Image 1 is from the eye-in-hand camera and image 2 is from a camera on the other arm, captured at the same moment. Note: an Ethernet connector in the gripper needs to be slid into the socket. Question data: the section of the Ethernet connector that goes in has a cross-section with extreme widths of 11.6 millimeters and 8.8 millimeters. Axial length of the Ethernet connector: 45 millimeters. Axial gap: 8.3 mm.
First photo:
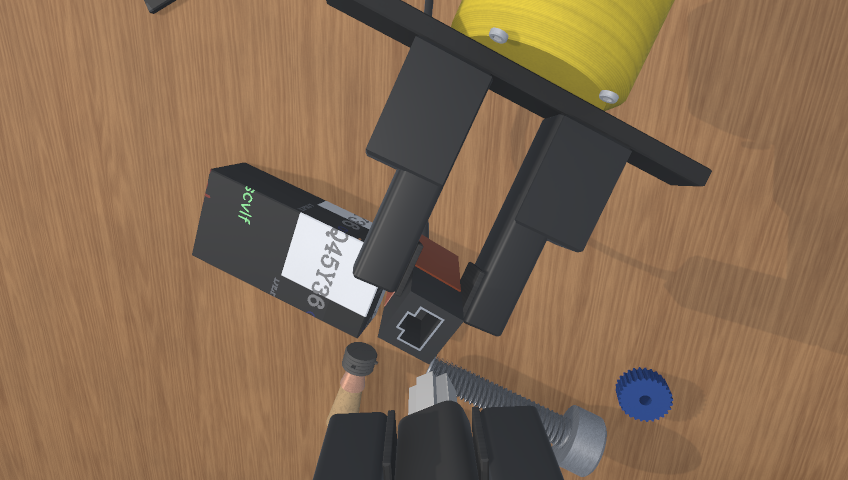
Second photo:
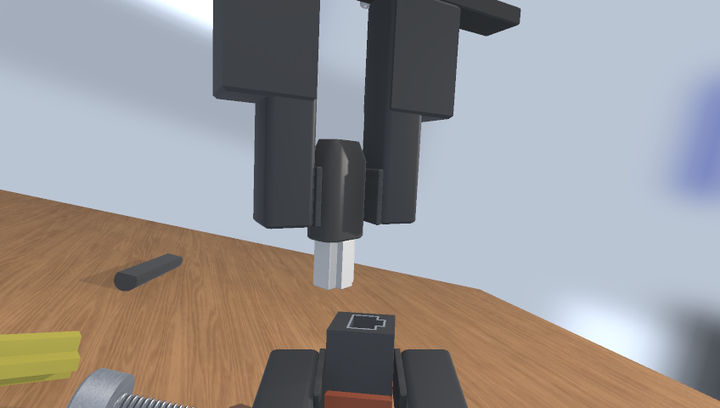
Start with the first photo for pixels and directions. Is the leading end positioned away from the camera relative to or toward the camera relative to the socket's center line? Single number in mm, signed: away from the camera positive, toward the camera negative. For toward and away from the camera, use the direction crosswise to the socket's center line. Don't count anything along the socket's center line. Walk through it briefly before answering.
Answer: The first photo: leading end at (432, 388), socket at (420, 329)
The second photo: leading end at (333, 284), socket at (363, 321)
Let g be the gap along the axis, d the offset away from the first photo's camera, and s the offset to the right in the first photo
s ≈ 4.2 mm
In the first photo it looks 16.4 mm out along the axis: 0.57 g + 0.82 d - 0.02 s = 16.4
In the second photo it looks 11.1 mm out along the axis: 0.96 g + 0.26 d - 0.12 s = 11.1
Solving: g = 8.2 mm, d = 14.4 mm
Final answer: 14.4
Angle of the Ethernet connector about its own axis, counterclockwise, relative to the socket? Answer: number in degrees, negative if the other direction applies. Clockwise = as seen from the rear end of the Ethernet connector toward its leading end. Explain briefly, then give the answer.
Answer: Across its leading end, its midline runs from (414, 396) to (451, 381)
Matched to the socket, that would run from (421, 403) to (443, 373)
So it's rolled about 33° clockwise
Final answer: -33
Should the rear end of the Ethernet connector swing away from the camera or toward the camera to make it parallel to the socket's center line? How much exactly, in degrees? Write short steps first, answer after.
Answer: If it were straight, the Ethernet connector would be seen about 42° from end-on
It's seen about 36° from end-on
Its rear end leans 42 - 36 = 6° toward the camera, so its leading end points away from the camera
Final answer: 6° away
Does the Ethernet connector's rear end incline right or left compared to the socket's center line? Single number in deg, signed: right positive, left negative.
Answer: 2
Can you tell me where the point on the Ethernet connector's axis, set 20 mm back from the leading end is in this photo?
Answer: (434, 439)
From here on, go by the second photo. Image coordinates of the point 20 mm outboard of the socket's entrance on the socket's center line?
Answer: (366, 252)
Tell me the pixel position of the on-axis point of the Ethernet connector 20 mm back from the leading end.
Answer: (336, 221)
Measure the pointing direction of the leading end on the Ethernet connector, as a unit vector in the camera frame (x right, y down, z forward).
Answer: [-0.05, 0.99, 0.10]
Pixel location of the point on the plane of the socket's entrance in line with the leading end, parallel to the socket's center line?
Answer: (332, 310)
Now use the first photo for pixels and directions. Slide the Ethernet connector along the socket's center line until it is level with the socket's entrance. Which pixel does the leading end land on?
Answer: (432, 369)
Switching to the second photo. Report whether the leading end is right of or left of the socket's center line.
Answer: Left
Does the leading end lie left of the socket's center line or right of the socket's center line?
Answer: Left
